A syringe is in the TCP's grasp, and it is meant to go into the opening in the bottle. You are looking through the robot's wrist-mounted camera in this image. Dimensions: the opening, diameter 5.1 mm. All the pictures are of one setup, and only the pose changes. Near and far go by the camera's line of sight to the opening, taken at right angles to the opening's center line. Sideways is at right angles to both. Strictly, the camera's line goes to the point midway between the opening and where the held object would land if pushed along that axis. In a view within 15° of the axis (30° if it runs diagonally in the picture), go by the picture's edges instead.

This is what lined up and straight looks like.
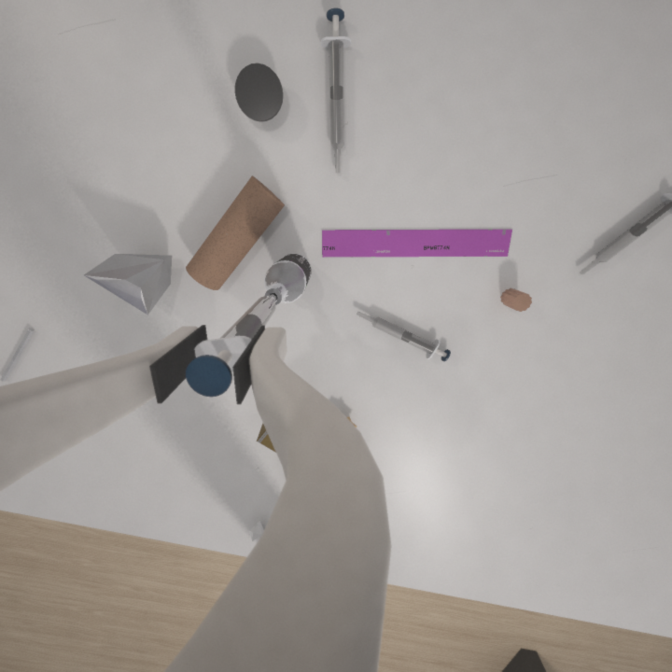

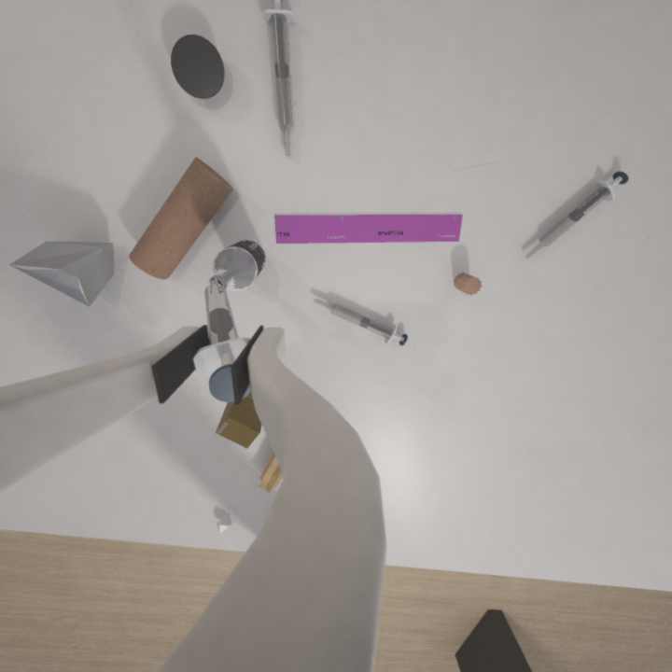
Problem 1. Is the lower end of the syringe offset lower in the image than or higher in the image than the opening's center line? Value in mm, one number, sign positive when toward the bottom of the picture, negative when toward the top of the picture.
-2.5
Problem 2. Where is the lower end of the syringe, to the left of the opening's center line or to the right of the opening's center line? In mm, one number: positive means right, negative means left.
-0.9
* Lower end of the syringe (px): (213, 281)
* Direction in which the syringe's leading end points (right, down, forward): [-0.37, -0.45, 0.81]

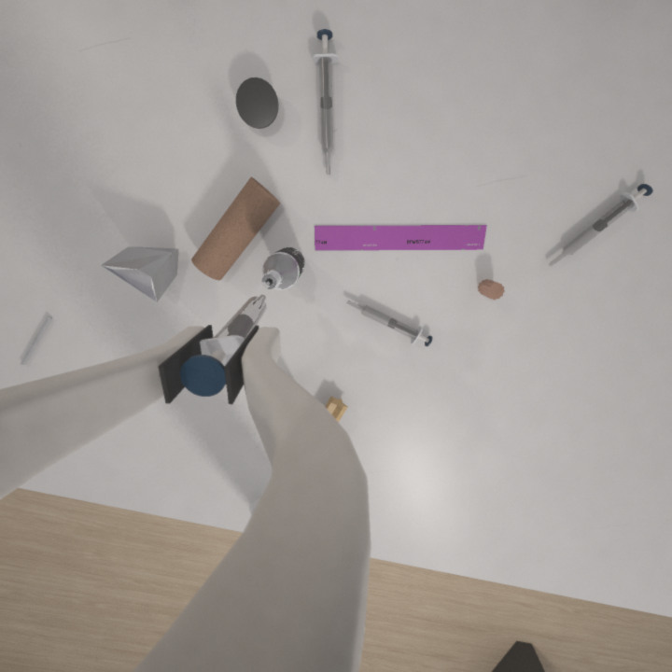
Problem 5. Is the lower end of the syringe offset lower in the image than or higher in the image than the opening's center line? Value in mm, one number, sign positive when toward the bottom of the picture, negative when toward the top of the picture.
3.2
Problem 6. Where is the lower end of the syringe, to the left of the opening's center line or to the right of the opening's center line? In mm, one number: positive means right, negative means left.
2.5
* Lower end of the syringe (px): (262, 297)
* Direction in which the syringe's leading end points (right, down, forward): [-0.05, -0.34, 0.94]

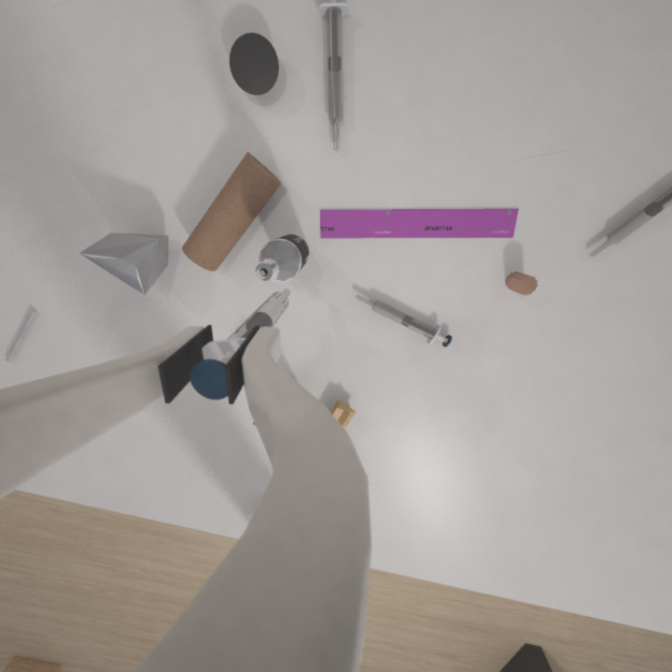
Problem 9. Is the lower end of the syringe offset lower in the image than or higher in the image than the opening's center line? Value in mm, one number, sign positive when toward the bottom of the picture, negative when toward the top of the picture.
10.7
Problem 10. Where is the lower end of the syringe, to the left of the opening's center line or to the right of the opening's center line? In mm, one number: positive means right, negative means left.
13.2
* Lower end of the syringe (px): (287, 291)
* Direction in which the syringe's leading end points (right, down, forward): [0.07, -0.39, 0.92]

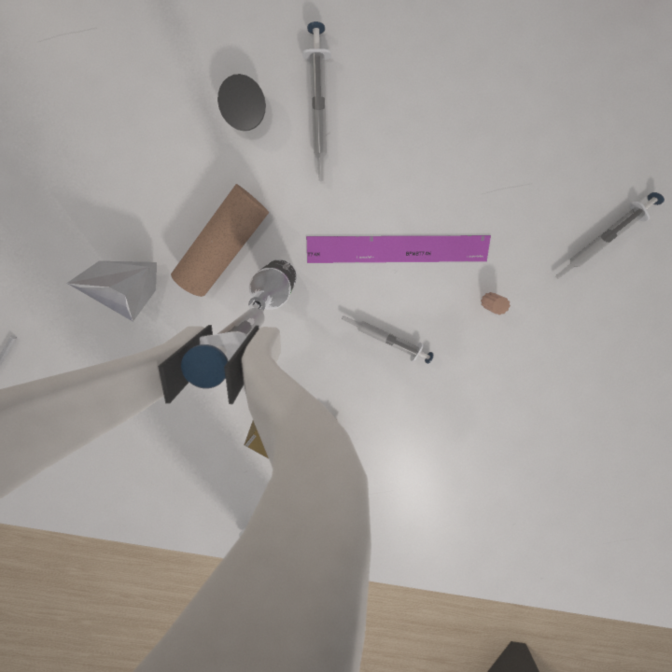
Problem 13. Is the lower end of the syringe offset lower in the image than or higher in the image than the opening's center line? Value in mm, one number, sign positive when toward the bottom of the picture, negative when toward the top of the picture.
2.9
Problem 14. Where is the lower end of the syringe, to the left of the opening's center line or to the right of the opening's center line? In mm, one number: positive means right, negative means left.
2.8
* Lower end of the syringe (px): (260, 312)
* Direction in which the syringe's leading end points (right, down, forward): [-0.08, -0.23, 0.97]

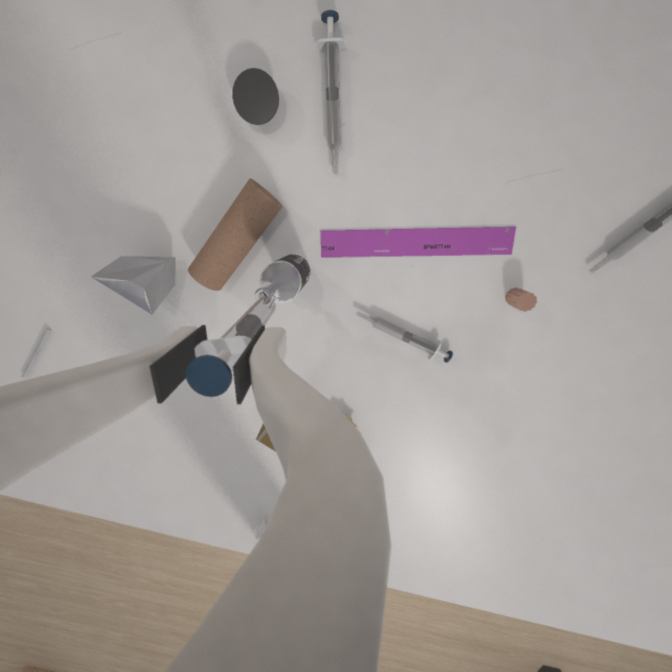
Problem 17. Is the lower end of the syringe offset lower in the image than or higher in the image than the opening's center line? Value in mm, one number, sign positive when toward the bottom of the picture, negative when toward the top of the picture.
-0.1
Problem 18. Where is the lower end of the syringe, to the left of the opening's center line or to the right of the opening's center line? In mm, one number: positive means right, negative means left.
6.9
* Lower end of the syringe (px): (272, 297)
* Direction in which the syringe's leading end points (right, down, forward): [-0.01, -0.34, 0.94]

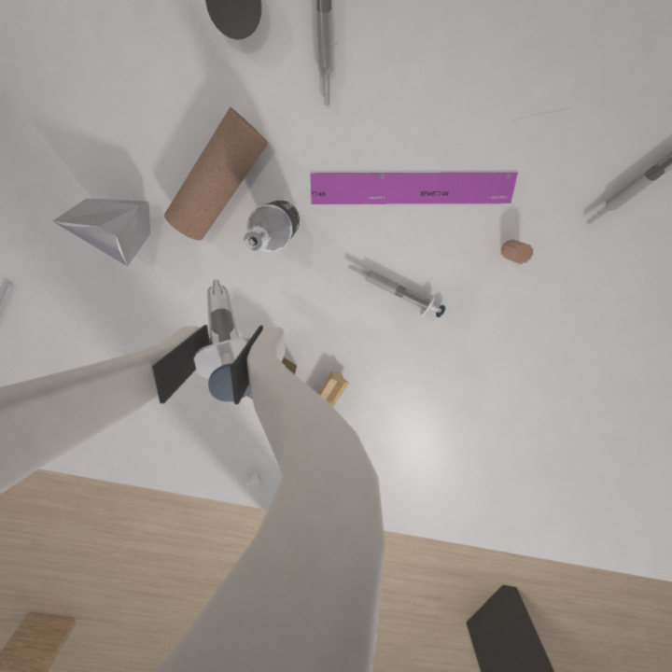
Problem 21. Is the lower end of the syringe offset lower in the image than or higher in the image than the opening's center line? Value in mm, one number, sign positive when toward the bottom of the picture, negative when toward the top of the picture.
20.9
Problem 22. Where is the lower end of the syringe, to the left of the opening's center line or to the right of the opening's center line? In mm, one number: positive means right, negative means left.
-21.1
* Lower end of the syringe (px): (216, 282)
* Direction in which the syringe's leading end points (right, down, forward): [-0.36, -0.44, 0.82]

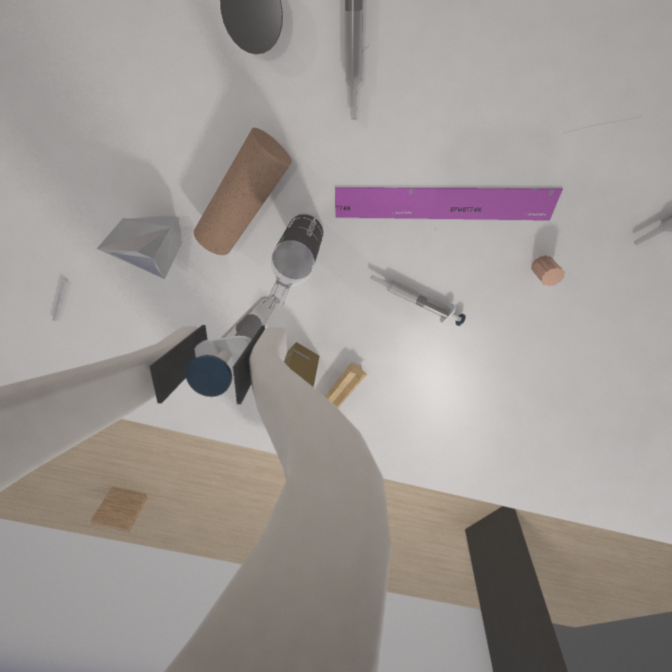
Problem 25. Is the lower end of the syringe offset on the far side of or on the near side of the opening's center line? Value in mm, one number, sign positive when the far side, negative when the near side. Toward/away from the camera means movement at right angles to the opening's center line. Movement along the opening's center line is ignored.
-1.4
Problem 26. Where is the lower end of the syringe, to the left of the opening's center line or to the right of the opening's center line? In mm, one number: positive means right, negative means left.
-2.3
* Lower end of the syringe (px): (272, 297)
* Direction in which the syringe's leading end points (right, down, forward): [-0.01, -0.34, 0.94]
